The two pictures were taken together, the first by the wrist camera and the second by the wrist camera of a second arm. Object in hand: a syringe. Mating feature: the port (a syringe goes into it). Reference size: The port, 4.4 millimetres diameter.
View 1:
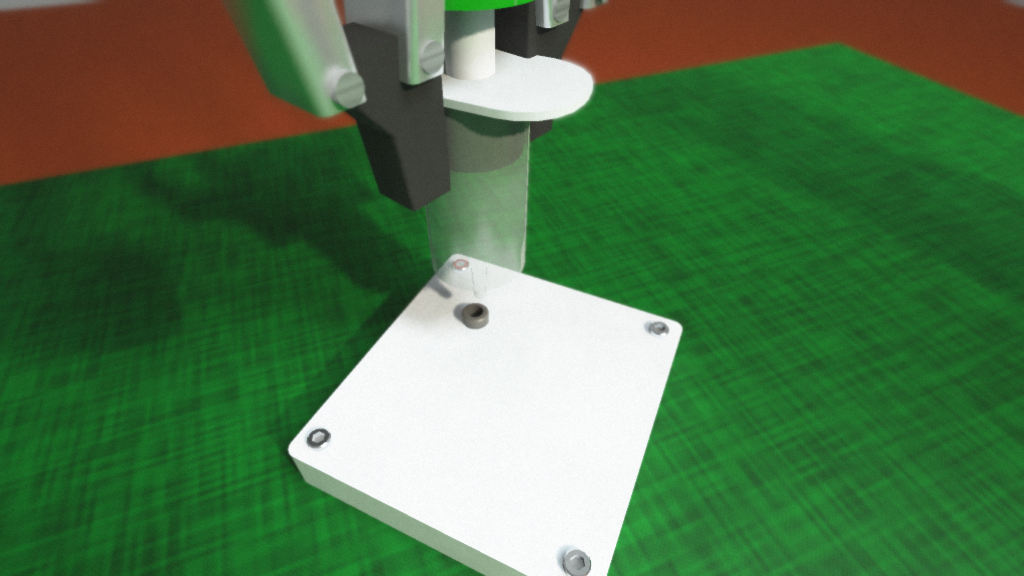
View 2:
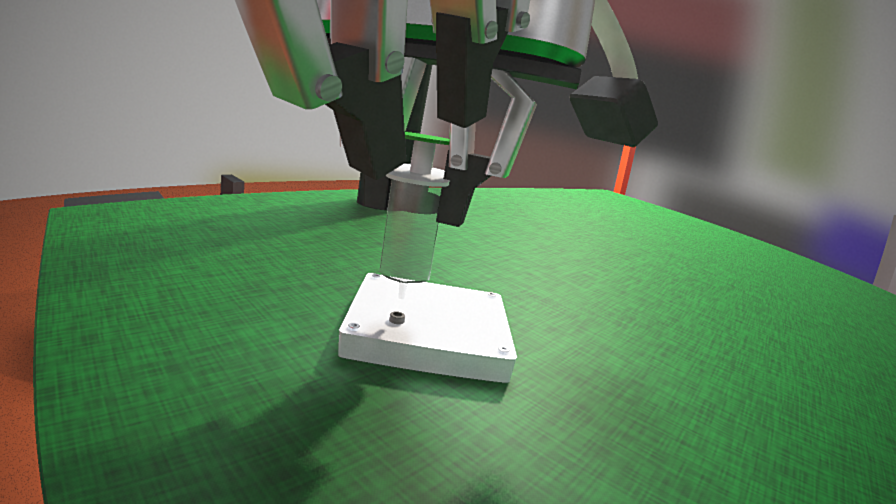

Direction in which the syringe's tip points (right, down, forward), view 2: [-0.17, 0.94, 0.30]
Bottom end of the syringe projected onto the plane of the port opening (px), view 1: (480, 314)
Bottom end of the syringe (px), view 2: (401, 297)

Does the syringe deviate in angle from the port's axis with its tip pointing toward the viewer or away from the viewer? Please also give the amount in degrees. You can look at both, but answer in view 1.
0°
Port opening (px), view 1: (475, 311)
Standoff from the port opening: 7.3 mm
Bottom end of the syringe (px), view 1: (480, 294)
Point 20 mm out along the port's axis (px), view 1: (472, 253)
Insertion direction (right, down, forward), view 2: [-0.17, 0.94, 0.30]
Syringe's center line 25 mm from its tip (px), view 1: (476, 213)
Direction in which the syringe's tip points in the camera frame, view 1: [0.00, 0.72, 0.70]

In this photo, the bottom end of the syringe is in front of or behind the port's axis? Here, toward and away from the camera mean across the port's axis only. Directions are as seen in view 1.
In front
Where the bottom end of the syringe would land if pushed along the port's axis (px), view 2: (399, 312)
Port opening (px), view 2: (397, 314)
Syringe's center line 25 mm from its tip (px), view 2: (408, 244)
